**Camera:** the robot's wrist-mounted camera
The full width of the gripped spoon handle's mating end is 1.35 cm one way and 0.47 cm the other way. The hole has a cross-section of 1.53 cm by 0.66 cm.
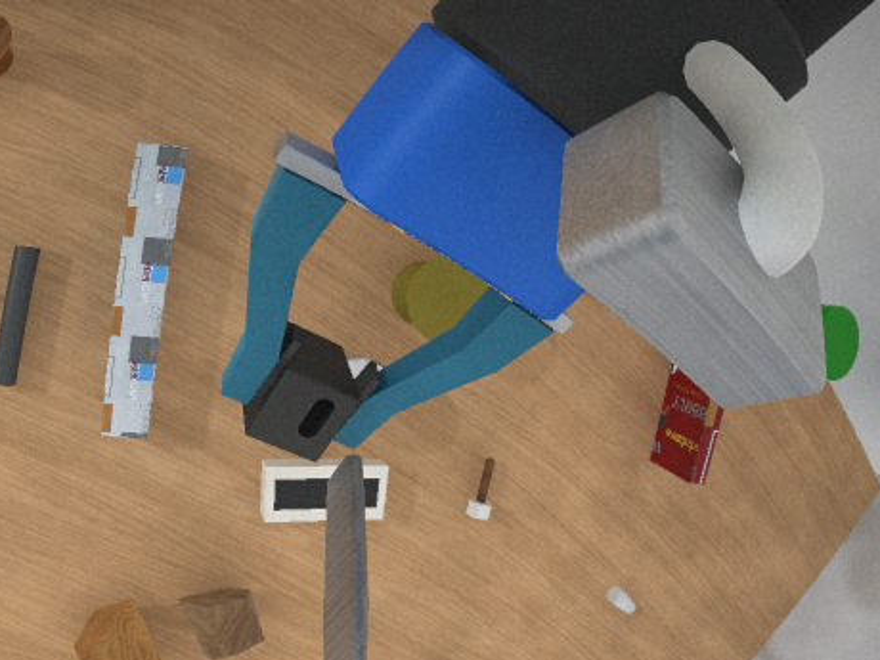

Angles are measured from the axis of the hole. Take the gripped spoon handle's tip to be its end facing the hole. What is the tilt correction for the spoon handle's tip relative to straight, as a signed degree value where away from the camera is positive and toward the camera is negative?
-8°

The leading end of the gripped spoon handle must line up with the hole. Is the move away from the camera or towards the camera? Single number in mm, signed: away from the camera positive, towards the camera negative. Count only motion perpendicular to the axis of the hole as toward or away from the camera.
0.0

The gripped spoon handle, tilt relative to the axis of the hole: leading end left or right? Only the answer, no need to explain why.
right

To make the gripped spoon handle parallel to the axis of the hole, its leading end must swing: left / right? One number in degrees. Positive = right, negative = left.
-7
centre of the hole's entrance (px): (316, 418)
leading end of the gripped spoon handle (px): (344, 466)
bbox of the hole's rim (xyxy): [298, 398, 334, 437]
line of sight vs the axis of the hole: 34°
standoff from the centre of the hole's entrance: 26.4 mm
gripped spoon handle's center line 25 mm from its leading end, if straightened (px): (359, 525)
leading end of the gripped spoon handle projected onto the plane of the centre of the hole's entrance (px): (330, 414)
